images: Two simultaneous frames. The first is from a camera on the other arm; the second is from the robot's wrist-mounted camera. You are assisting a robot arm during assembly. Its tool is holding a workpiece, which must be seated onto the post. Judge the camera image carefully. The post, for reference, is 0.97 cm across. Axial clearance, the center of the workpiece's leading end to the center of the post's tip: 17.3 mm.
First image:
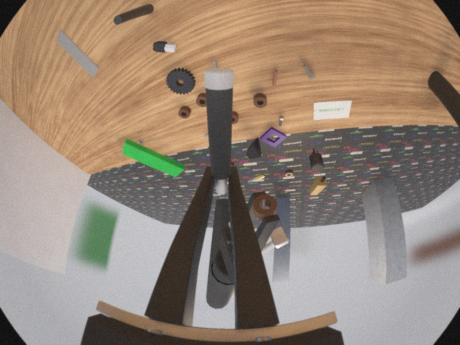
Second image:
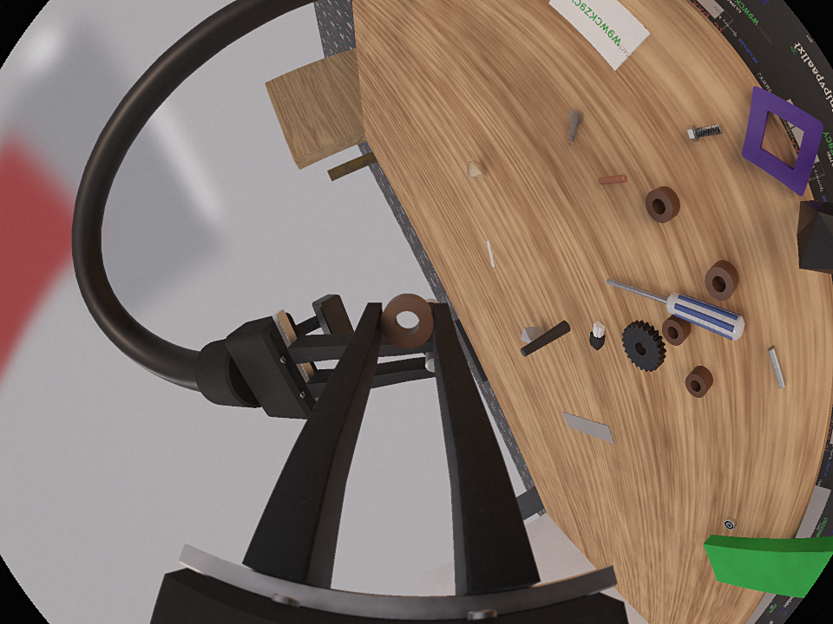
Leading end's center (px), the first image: (265, 204)
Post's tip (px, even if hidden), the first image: (221, 191)
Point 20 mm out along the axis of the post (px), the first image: (222, 204)
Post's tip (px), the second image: (433, 366)
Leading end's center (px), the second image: (408, 317)
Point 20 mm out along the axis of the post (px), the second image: (434, 386)
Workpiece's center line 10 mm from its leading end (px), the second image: (407, 322)
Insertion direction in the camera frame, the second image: [0.02, -0.38, 0.93]
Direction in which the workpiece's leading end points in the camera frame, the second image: [0.01, -0.21, 0.98]
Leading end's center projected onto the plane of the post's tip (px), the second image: (409, 304)
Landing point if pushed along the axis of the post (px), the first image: (268, 193)
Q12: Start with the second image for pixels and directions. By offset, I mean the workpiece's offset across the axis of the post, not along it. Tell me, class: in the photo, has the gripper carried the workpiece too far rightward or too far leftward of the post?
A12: It has carried it too far leftward.
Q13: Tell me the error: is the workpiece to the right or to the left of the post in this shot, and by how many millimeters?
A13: To the left, 14.0 millimeters
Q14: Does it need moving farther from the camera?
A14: Yes.
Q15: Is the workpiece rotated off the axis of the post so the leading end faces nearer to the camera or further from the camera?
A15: Further
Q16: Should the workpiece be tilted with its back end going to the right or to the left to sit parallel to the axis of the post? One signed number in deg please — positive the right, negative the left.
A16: 0
